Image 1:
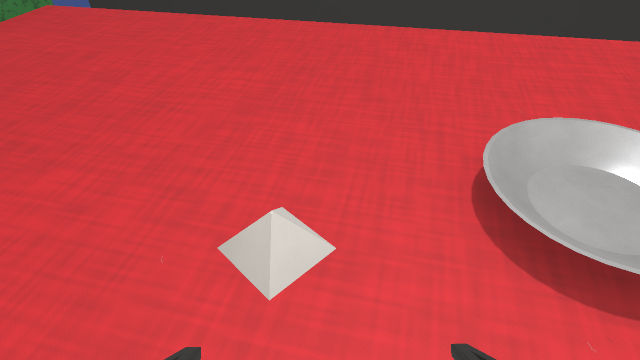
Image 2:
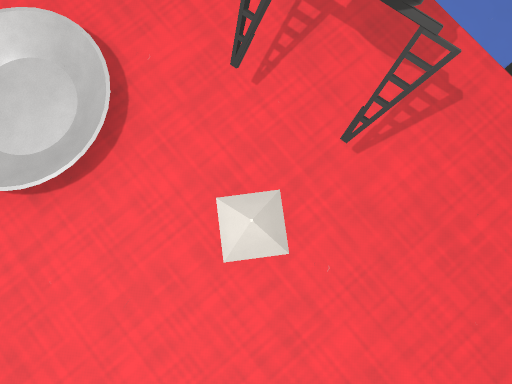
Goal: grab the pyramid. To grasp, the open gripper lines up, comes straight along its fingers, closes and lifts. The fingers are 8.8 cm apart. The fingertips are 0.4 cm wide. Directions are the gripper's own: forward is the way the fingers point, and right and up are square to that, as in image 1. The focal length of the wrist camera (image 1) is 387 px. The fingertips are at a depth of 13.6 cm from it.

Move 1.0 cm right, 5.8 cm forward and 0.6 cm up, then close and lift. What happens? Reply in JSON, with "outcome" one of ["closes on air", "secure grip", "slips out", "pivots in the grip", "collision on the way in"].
{"outcome": "closes on air"}

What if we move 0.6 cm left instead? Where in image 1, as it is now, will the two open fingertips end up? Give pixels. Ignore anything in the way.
(185, 352) and (435, 349)

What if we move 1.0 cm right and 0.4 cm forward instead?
(232, 347) and (474, 343)

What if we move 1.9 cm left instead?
(148, 353) and (397, 350)

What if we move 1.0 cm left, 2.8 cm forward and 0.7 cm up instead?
(198, 308) and (405, 306)

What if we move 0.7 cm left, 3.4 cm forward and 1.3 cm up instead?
(209, 289) and (409, 286)

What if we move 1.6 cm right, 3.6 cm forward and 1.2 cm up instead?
(262, 289) and (459, 286)
